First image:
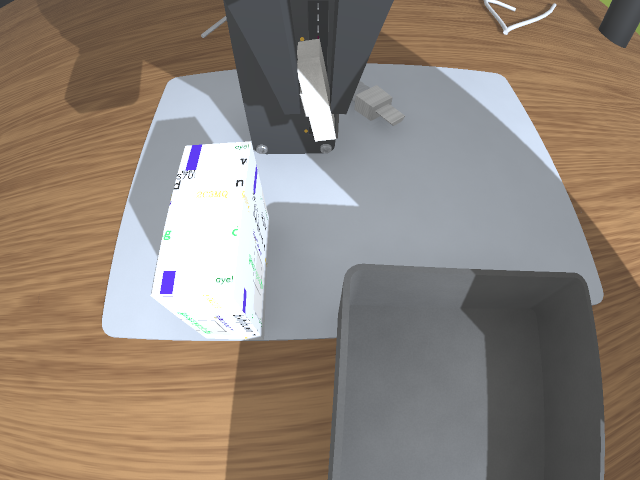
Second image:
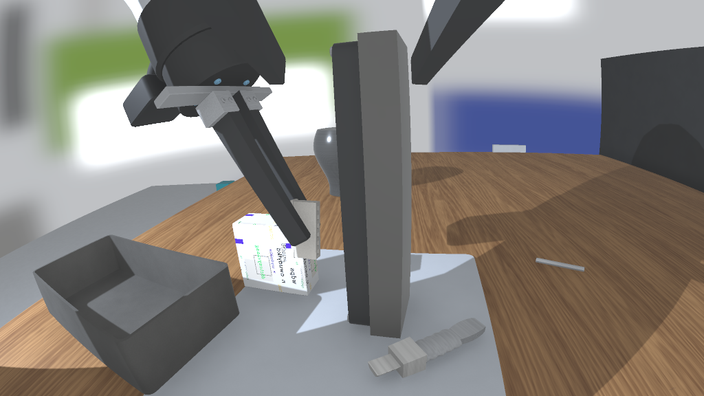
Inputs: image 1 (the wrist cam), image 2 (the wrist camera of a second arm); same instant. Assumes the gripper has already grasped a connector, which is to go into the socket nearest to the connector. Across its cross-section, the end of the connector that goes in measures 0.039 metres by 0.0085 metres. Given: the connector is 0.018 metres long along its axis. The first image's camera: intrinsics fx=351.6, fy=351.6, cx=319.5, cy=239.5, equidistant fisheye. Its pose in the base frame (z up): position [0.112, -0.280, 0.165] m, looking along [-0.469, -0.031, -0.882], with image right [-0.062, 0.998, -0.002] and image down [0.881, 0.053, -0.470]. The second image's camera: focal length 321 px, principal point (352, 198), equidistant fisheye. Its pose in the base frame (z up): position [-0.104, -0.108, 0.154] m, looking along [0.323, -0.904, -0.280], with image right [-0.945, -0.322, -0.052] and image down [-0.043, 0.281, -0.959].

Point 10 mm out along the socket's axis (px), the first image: (318, 49)
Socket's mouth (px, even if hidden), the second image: (346, 220)
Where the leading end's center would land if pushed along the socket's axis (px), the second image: (347, 232)
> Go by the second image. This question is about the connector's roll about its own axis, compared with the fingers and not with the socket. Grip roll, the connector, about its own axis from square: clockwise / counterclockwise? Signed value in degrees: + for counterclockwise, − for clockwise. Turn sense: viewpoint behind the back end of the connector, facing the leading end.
10
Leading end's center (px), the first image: (317, 78)
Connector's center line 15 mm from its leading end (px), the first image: (317, 99)
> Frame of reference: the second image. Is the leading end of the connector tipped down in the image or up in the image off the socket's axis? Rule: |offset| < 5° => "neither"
neither
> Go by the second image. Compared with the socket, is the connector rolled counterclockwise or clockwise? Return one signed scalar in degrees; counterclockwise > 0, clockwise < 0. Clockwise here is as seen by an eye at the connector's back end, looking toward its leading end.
10
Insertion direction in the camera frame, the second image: [0.96, 0.03, -0.27]
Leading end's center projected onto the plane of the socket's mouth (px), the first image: (317, 53)
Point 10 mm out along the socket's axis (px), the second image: (331, 219)
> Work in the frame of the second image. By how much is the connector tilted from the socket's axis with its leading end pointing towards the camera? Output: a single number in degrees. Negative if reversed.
-1
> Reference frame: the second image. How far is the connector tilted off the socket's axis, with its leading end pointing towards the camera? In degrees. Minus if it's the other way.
-1
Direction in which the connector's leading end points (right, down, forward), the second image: [0.96, 0.05, -0.26]
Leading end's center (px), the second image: (318, 230)
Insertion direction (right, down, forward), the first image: [0.00, -0.88, 0.47]
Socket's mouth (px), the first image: (318, 38)
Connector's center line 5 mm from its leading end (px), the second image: (311, 229)
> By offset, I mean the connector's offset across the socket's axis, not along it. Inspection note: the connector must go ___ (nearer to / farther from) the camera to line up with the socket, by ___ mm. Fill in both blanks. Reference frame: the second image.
Nearer to, 3.4 mm
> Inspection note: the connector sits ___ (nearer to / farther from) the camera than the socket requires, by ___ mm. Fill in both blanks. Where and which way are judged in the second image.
Farther from, 3.4 mm
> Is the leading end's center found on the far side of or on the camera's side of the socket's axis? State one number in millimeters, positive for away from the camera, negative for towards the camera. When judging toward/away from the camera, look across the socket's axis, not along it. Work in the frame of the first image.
8.5
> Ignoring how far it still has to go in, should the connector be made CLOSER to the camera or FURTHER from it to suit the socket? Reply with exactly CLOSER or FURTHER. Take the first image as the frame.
CLOSER
